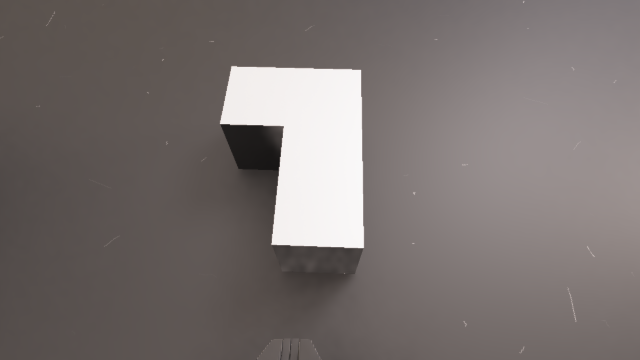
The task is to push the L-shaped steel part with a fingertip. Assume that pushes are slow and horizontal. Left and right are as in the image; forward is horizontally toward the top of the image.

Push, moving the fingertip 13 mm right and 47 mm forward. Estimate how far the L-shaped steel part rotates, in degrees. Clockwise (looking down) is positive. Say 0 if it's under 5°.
-9

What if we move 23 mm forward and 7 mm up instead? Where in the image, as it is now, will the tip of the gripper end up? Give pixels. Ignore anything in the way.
[292, 261]
